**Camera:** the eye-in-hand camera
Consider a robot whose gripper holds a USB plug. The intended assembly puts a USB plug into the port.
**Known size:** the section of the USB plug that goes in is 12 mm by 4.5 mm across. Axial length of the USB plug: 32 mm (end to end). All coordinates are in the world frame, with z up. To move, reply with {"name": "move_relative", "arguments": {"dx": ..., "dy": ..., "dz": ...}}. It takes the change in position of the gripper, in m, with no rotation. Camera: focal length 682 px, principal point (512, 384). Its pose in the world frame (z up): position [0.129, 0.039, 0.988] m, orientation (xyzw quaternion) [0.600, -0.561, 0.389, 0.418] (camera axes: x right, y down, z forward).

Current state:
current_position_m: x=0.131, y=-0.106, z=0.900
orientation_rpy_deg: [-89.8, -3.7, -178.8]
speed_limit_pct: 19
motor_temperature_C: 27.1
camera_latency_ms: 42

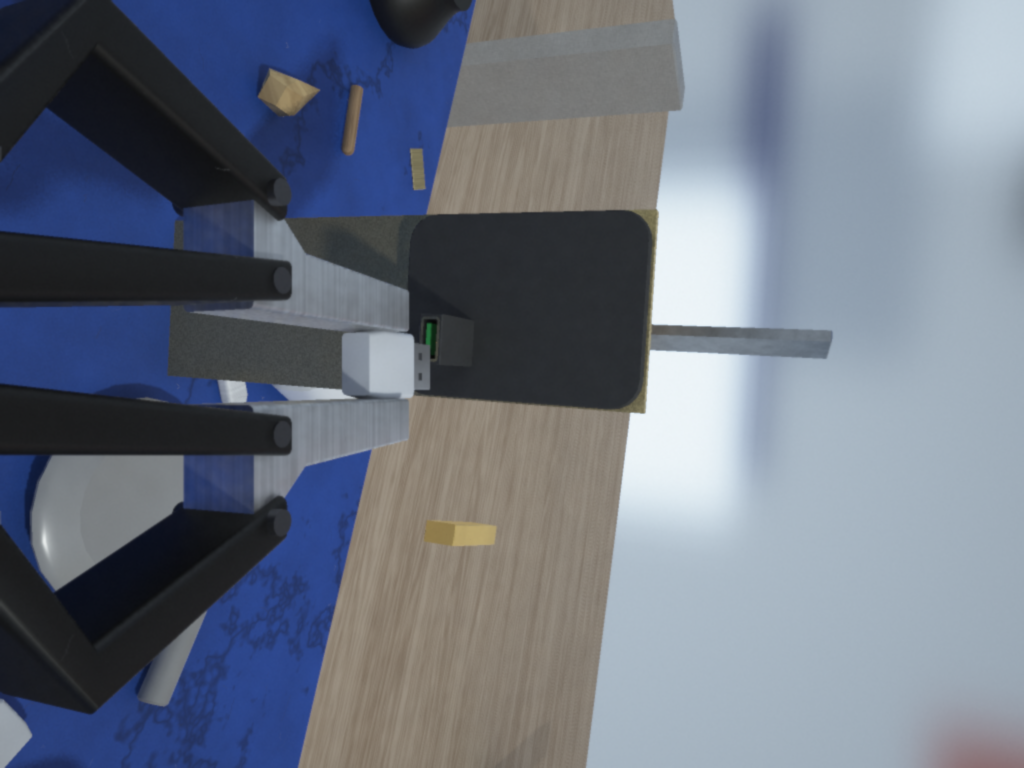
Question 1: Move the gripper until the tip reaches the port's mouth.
{"name": "move_relative", "arguments": {"dx": 0.009, "dy": -0.024, "dz": -0.011}}
